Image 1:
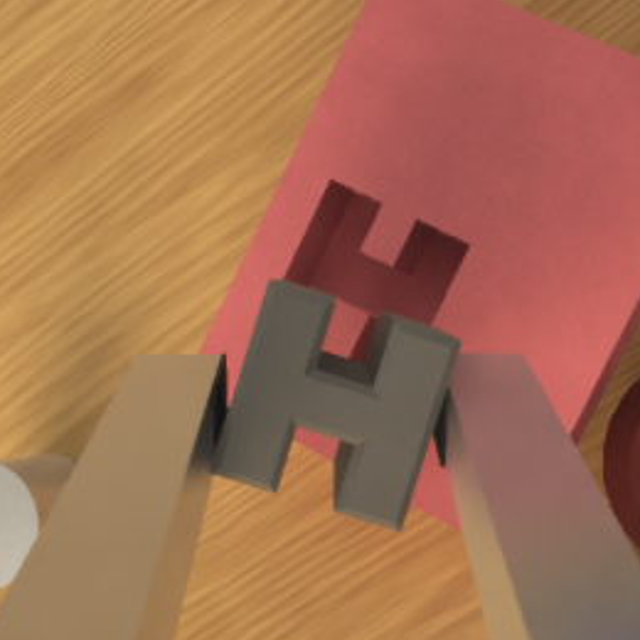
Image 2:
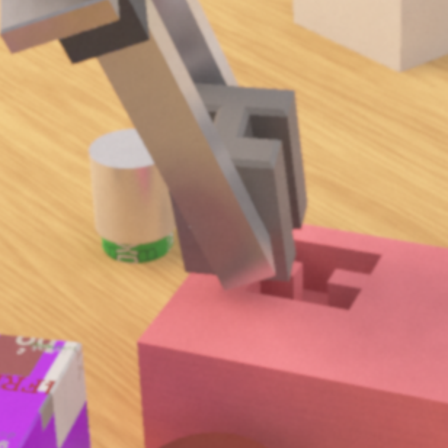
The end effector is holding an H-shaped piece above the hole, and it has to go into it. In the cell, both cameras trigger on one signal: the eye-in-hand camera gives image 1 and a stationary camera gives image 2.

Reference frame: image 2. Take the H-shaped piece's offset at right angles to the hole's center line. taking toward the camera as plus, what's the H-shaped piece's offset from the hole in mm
-1.0 mm
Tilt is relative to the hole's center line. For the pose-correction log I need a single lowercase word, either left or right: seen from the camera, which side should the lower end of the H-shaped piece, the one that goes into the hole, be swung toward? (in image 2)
left
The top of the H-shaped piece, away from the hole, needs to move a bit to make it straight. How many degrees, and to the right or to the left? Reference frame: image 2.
4.3° to the right
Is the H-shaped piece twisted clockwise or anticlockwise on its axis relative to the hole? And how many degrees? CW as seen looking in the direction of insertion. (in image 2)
anticlockwise, 8.6°
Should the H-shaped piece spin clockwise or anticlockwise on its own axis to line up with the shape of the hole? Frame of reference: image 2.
clockwise
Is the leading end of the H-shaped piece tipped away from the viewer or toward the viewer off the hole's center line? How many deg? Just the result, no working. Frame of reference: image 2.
away, 17.1°
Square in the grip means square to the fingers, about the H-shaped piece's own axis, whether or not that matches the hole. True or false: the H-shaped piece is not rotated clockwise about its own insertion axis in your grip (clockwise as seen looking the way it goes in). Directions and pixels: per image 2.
False
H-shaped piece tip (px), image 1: (334, 378)
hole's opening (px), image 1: (364, 283)
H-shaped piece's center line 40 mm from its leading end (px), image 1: (335, 406)
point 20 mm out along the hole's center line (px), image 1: (331, 271)
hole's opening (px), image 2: (314, 272)
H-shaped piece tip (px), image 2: (247, 240)
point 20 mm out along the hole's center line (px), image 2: (314, 204)
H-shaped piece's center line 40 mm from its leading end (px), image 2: (230, 128)
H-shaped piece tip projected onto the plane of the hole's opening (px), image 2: (249, 272)
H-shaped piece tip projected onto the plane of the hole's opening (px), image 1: (349, 379)
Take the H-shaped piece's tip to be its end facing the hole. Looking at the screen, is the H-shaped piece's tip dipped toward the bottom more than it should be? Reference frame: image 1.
No
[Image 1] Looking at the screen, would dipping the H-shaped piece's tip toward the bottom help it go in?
Yes
